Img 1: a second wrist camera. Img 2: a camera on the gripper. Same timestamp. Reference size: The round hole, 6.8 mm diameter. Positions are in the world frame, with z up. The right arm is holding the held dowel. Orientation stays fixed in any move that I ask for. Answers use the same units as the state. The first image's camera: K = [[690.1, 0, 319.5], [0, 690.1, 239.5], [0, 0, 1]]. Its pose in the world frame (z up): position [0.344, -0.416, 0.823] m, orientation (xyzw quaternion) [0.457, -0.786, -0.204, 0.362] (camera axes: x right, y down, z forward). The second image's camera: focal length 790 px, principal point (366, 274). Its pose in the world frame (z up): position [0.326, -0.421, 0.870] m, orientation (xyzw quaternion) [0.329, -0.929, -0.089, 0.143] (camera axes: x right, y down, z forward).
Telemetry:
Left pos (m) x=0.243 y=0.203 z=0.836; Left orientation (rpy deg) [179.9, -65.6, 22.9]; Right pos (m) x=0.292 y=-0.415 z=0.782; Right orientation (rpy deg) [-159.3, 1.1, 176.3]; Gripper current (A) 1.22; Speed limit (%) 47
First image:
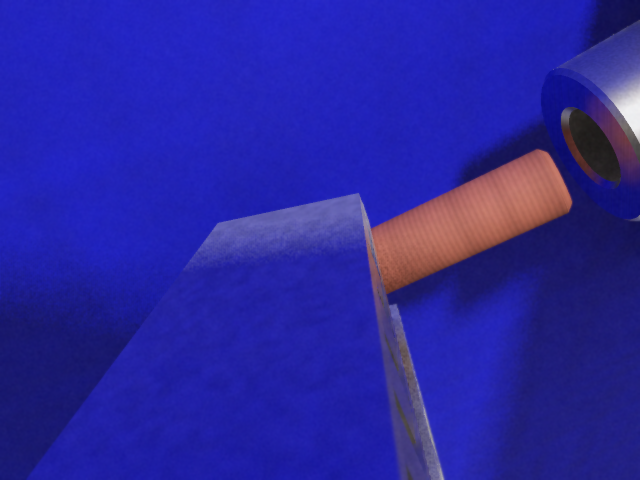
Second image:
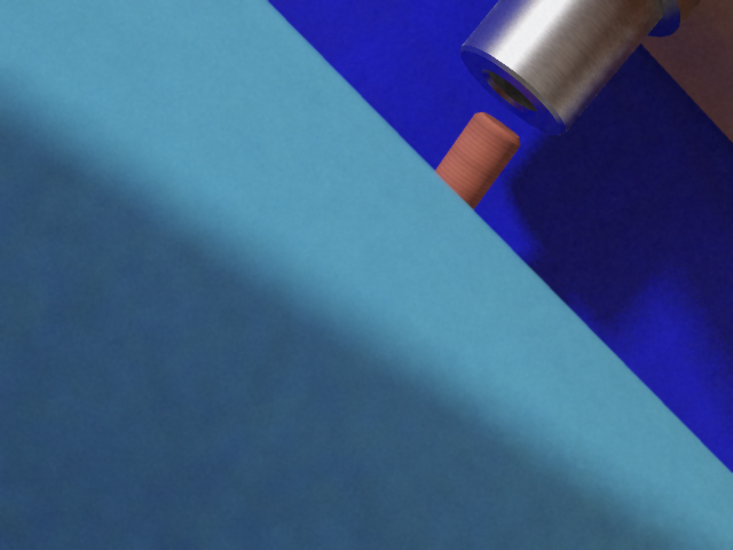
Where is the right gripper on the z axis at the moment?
0.782
